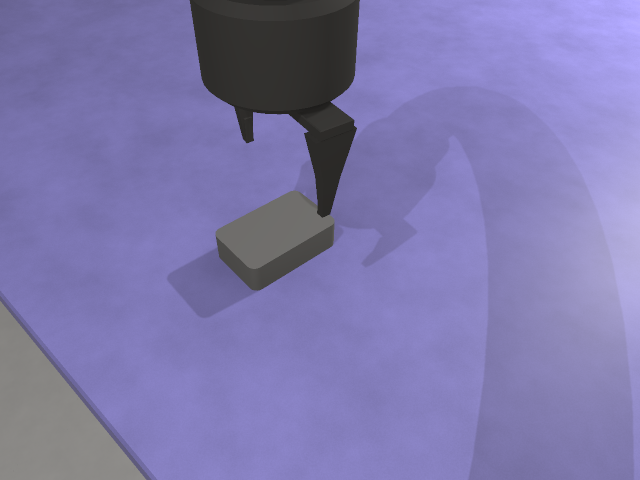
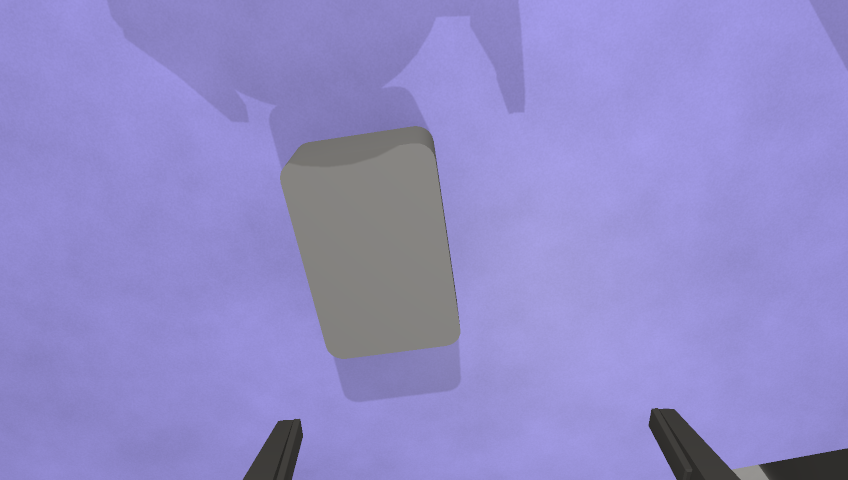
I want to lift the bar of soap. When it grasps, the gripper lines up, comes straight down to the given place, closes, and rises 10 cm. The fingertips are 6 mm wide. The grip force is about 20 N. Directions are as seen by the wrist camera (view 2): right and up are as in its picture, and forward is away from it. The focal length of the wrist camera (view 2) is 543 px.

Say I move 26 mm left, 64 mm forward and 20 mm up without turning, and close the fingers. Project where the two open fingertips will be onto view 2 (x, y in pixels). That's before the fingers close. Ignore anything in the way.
(270, 308) and (502, 300)

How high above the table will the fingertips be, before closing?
26 mm

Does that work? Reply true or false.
false

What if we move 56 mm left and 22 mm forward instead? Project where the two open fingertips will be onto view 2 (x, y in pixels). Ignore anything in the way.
(118, 400) and (415, 391)

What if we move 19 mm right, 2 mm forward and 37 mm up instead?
(383, 271) and (725, 260)

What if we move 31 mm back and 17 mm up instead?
(263, 390) and (721, 376)

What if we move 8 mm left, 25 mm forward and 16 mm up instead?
(292, 341) and (583, 332)
